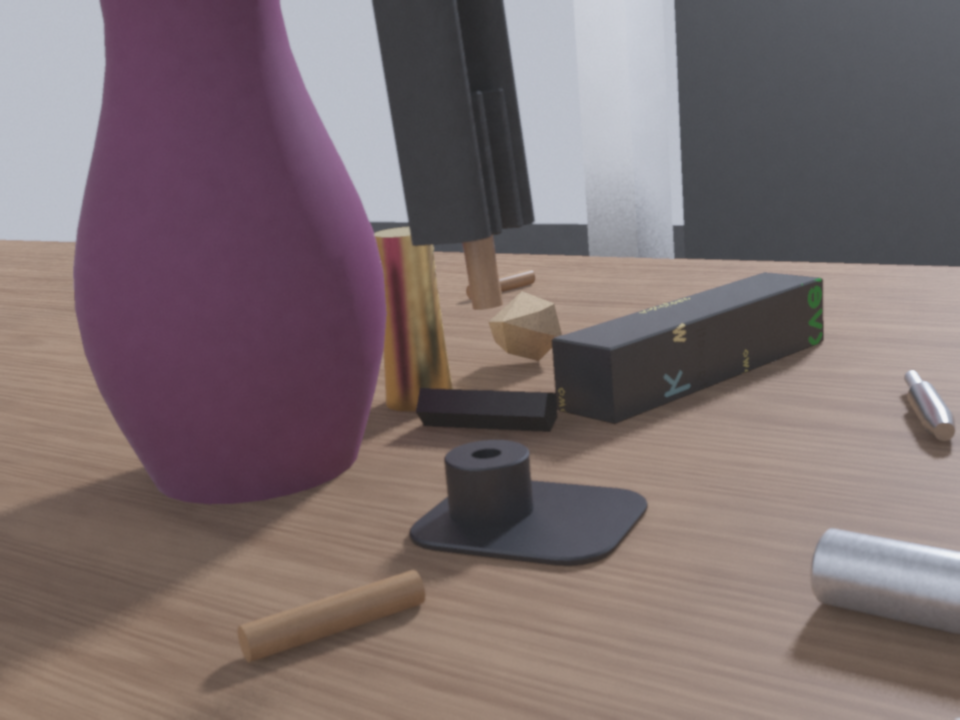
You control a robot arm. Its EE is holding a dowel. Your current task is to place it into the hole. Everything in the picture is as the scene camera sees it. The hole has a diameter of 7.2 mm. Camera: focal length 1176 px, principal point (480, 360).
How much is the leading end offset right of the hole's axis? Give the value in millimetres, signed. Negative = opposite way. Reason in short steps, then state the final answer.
Leading end at (487, 306), hole at (486, 453)
Gap along the axis ≈ 34.5 mm
Pushed straight in, it lands at (500, 451)
Its miss has a component of 14.3 px right
Scale that way ≈ 4.33 px/mm
Offset = 14.3 / 4.33 = 3.3 mm
=> +3.3
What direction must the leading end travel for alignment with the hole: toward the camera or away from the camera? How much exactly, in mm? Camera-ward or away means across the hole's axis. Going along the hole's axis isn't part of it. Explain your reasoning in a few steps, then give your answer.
Leading end at (487, 306), hole at (486, 453)
Gap along the axis ≈ 34.5 mm
Pushed straight in, it lands at (500, 451)
Its miss has a component of 0.4 px away from the camera
Scale that way ≈ 1.44 px/mm
Offset = 0.4 / 1.44 = 0.3 mm
=> 0.3 mm toward
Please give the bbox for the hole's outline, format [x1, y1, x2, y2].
[470, 448, 501, 458]
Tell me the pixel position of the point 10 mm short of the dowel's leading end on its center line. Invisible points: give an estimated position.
(481, 262)
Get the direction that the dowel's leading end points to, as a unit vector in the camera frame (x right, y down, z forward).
[0.15, 0.97, 0.21]
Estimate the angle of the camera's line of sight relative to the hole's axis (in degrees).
71
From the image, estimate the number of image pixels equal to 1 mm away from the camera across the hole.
1.4
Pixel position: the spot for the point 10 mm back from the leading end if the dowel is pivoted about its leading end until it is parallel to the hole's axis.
(484, 262)
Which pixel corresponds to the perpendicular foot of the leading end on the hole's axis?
(473, 308)
